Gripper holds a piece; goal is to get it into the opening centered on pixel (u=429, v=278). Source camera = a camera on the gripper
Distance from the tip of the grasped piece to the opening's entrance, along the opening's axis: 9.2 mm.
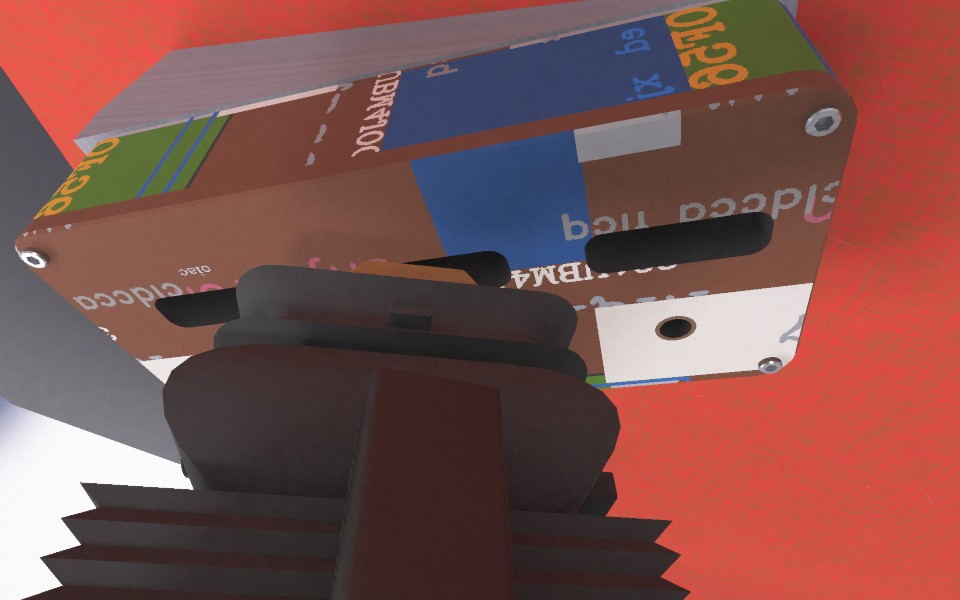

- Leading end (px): (415, 274)
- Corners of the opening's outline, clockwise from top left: (344, 271), (503, 248), (514, 285), (365, 304)
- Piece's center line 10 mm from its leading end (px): (410, 315)
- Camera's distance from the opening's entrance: 11.7 cm
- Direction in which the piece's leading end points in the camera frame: [0.00, -0.69, 0.73]
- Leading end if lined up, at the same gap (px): (424, 313)
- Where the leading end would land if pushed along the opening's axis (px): (421, 239)
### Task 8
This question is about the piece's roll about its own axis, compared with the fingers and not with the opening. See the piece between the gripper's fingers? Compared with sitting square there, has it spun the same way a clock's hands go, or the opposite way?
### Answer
It has spun the opposite way to a clock's hands, by 8°.
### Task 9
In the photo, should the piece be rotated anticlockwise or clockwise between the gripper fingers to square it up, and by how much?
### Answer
It should be rotated 8° clockwise between the fingers.
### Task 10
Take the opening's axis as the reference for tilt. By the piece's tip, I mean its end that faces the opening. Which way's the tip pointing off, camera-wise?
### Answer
Away from the camera.
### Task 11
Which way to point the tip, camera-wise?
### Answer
Toward the camera.
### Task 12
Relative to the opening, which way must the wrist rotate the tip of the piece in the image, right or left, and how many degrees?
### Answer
Right, 2 degrees
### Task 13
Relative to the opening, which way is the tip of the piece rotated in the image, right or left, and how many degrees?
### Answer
Left, 2 degrees
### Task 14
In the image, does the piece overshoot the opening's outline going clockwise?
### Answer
Yes.
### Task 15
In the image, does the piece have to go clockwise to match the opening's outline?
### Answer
No.
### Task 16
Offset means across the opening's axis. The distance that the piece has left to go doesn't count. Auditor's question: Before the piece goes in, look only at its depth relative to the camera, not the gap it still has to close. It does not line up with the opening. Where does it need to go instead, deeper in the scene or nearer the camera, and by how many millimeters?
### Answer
Deeper in the scene, 10.4 mm
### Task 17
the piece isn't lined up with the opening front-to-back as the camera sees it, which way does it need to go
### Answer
back, away from the camera
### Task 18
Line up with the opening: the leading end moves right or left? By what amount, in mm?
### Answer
2.9 mm right
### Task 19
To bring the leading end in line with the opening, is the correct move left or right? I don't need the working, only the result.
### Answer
Right
